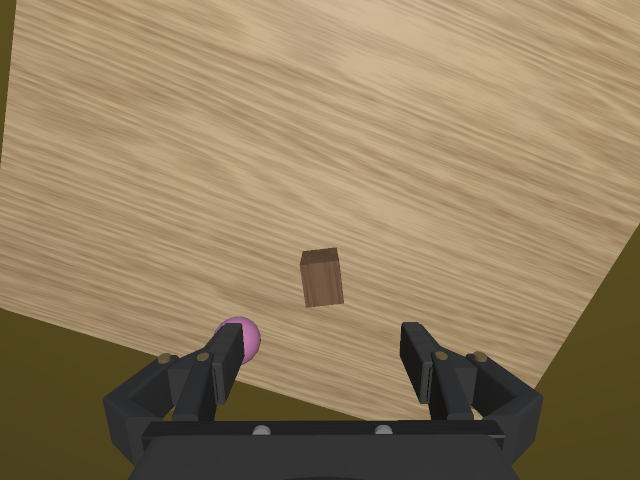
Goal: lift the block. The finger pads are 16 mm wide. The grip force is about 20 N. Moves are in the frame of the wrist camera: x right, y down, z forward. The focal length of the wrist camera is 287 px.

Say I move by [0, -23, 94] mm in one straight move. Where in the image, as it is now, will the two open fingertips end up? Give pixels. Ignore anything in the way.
[274, 272] and [368, 271]

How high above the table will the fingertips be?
6 mm

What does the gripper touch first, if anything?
Nothing

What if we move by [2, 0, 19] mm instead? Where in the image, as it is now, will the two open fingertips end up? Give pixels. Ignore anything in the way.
[256, 328] and [394, 327]

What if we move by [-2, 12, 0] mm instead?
[239, 365] and [395, 364]
